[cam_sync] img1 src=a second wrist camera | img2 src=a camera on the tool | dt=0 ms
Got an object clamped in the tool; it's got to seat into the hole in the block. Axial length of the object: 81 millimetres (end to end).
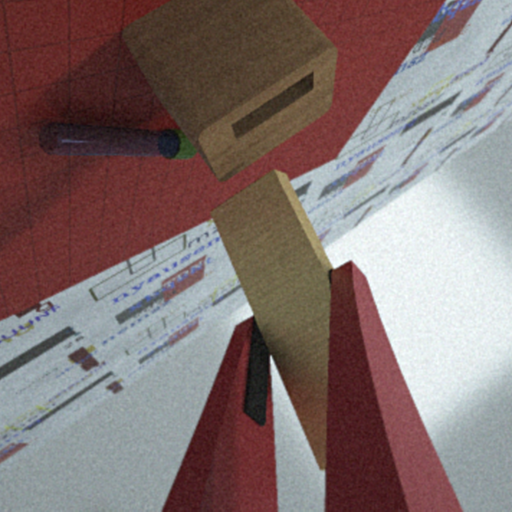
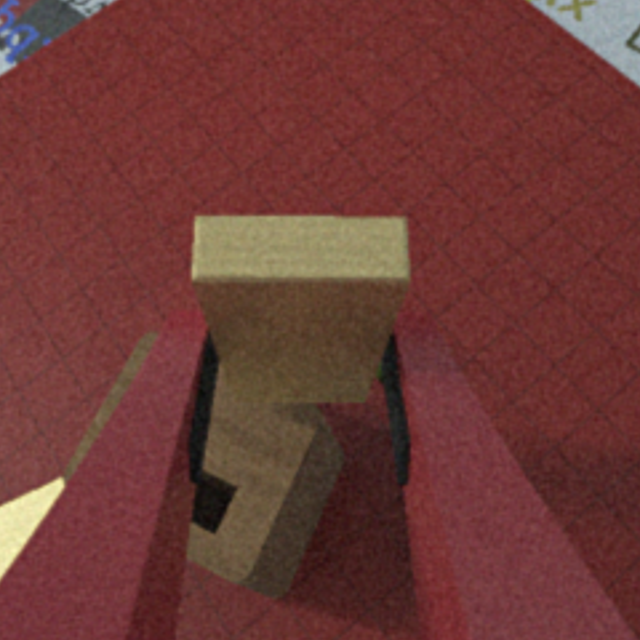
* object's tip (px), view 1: (247, 191)
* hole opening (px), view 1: (274, 106)
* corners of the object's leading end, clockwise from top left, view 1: (211, 210), (272, 169), (283, 172), (223, 211)
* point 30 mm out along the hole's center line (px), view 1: (341, 186)
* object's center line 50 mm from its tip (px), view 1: (315, 338)
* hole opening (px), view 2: (169, 481)
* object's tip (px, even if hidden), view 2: (300, 381)
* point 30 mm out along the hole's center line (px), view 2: (119, 448)
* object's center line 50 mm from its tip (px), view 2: (300, 315)
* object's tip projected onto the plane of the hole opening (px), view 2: (305, 390)
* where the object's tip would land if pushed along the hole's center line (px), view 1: (235, 176)
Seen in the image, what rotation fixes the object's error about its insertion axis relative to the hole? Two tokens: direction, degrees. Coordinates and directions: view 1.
clockwise 25
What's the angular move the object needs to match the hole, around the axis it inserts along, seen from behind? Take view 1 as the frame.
25 degrees clockwise
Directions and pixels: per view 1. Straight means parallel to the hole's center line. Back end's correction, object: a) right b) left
a
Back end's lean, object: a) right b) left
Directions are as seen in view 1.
b
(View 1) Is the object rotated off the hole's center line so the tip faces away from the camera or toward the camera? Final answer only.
away
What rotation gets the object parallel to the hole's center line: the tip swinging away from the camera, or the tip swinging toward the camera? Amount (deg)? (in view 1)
toward, 2°
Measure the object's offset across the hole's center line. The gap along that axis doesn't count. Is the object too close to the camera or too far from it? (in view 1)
Too far
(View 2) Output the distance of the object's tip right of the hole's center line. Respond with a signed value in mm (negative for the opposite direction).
+28
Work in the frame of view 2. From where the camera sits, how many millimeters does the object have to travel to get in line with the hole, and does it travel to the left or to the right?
28 mm, to the left
